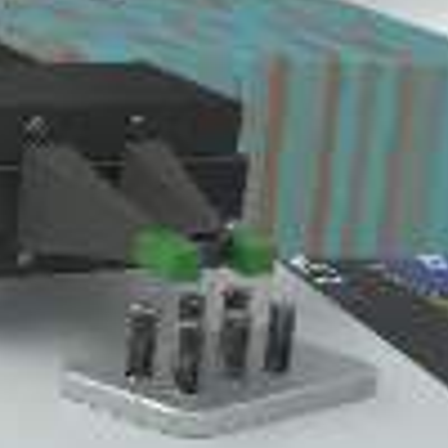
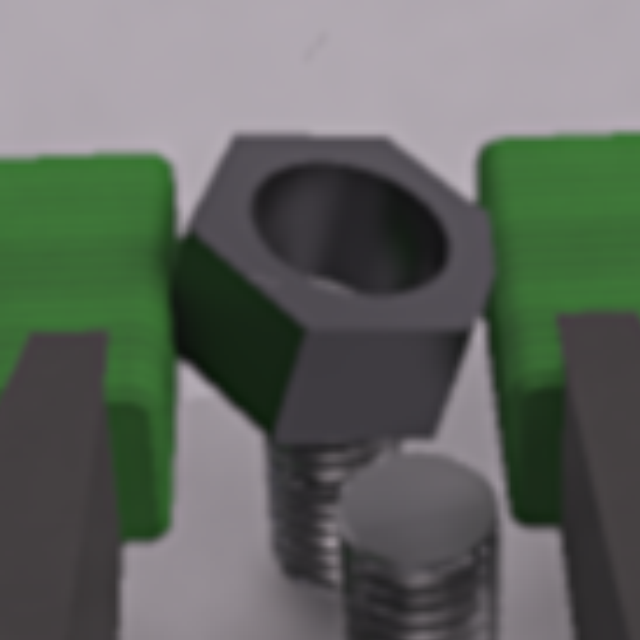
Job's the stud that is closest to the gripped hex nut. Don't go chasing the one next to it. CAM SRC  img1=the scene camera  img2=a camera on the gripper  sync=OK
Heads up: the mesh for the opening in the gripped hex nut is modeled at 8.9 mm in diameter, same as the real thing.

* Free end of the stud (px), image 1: x=192, y=297
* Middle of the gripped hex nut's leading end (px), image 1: x=210, y=259
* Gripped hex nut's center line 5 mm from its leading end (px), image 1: x=207, y=242
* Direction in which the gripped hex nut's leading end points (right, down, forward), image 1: [0.12, 0.86, 0.50]
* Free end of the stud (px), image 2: x=418, y=506
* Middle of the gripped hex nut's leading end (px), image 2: x=313, y=343
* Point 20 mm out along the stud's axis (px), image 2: x=412, y=164
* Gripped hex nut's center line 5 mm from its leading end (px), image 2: x=340, y=258
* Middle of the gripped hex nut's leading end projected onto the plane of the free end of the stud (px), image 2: x=321, y=505
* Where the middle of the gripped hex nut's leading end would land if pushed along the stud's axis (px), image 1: x=206, y=296
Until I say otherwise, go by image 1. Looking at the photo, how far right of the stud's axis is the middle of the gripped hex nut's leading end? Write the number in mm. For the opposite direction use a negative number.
3.8
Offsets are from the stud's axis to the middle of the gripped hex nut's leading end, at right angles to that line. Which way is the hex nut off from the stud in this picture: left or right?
right
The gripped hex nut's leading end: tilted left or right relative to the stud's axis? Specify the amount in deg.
Right, 13°
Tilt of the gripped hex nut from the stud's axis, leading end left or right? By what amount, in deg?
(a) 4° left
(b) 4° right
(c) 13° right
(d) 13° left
c
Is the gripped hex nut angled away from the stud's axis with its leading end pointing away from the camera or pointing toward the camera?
Away
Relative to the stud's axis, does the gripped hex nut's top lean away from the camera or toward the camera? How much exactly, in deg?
Toward, 9°
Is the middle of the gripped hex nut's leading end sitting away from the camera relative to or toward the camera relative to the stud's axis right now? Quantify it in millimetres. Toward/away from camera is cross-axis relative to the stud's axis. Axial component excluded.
Away, 2.4 mm
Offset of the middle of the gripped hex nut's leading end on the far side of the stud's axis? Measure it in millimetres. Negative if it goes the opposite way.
2.4
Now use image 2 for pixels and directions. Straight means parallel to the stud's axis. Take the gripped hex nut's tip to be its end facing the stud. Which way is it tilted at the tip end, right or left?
left
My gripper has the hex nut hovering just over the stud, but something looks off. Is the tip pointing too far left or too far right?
Too far left.
